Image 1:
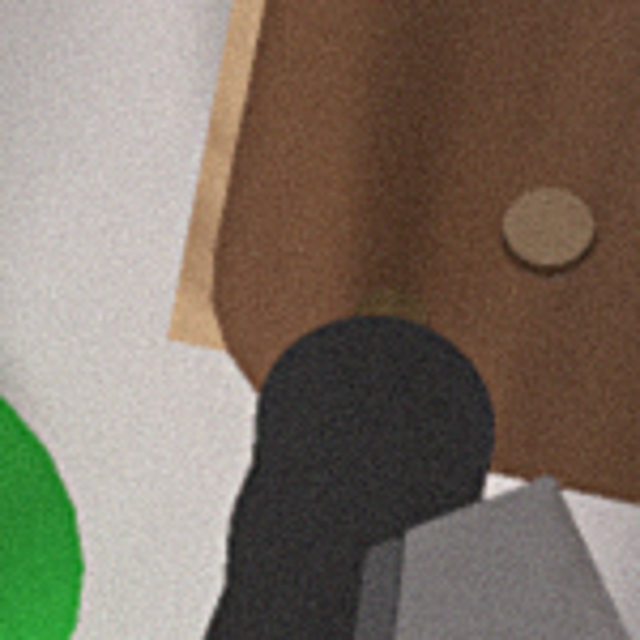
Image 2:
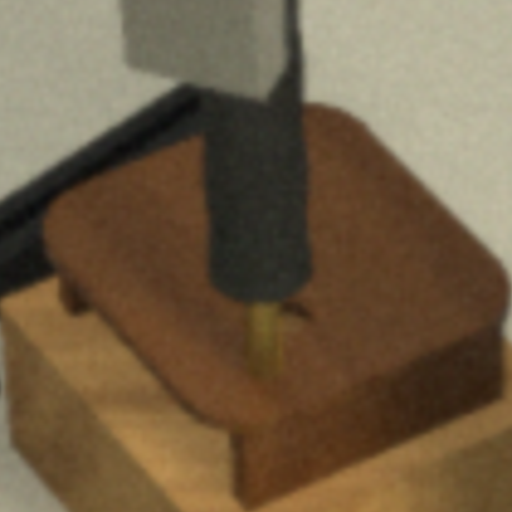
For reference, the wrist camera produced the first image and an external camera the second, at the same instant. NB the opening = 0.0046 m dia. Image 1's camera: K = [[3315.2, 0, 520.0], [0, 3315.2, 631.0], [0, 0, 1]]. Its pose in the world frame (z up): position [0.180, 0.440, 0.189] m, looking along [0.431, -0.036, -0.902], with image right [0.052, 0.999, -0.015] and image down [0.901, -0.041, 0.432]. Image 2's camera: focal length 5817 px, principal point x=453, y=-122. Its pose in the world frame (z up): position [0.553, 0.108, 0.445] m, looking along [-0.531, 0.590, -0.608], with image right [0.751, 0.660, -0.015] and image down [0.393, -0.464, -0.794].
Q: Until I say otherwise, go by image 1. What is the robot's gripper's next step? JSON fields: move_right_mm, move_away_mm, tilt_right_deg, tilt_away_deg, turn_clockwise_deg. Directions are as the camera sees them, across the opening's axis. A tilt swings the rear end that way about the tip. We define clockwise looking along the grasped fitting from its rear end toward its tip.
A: {"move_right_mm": 7.4, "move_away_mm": -5.2, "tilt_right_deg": 0, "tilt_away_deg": 0, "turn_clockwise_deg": 0}
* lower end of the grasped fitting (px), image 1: x=389, y=325
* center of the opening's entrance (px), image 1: x=548, y=233
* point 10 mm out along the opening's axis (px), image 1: x=547, y=304
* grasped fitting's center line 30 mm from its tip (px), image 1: x=353, y=581
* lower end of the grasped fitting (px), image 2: x=264, y=366
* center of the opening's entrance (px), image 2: x=287, y=316
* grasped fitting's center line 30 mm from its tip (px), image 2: x=254, y=146
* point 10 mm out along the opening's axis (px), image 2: x=284, y=244
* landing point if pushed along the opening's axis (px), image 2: x=264, y=372
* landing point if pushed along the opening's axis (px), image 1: x=390, y=319
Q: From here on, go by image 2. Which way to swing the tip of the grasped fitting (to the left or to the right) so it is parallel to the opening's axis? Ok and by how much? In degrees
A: 0°
